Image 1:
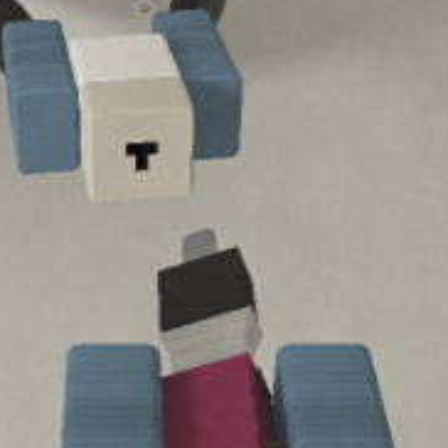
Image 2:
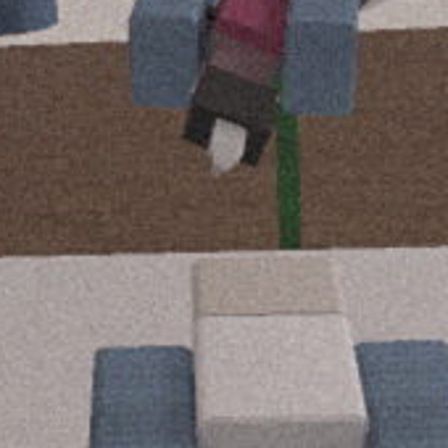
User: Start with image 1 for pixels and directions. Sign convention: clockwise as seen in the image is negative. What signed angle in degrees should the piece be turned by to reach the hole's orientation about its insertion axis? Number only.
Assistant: -21
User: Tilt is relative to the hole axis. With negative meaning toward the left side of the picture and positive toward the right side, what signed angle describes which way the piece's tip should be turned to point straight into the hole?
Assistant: -8°
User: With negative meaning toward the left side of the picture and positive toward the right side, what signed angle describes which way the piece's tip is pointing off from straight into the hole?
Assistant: +8°
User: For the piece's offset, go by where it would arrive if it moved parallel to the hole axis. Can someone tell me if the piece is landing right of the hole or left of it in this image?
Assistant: It's landing right of it.
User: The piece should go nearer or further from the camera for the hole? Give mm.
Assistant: Further, 1 mm.
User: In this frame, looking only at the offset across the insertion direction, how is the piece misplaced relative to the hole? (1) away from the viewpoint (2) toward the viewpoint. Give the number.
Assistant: 2
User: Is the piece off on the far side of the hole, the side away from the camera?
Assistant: No
